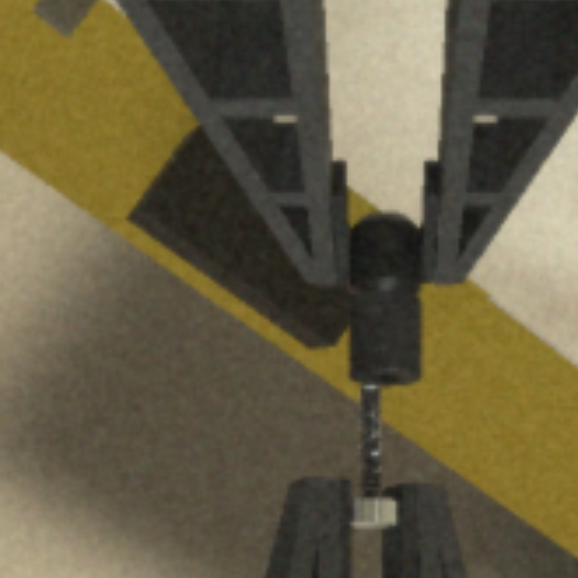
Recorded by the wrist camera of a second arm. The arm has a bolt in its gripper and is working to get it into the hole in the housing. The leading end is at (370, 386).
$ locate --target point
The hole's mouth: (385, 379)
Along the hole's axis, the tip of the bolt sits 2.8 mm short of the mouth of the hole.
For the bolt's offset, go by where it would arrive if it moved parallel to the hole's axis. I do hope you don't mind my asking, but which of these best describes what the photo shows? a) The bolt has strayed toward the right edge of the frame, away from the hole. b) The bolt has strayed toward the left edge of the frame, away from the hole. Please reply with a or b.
b
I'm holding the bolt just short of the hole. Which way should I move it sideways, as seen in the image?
Right.
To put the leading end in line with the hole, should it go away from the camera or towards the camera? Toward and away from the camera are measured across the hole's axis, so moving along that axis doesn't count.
Away
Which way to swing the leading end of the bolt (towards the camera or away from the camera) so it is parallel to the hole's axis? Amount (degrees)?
Can't tell exactly from this view: somewhere between 8.0° towards and 22.0° away. I'd look again from closer, or from another side.
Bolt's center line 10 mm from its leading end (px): (370, 462)
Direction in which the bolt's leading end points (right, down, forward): [0.00, -0.94, 0.33]
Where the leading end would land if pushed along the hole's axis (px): (370, 366)
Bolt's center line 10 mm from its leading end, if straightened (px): (370, 462)
